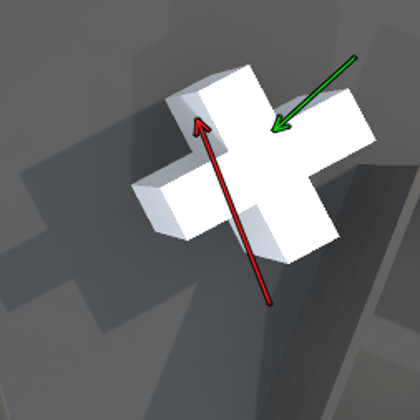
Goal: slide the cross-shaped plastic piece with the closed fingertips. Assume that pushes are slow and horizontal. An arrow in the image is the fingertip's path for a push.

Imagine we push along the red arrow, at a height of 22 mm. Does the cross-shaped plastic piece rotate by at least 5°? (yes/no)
yes

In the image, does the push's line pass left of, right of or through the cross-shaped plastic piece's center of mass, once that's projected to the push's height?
Left of it

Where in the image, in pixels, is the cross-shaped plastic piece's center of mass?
[246, 163]

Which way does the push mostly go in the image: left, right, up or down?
up

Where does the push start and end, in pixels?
From [269, 303] to [197, 120]
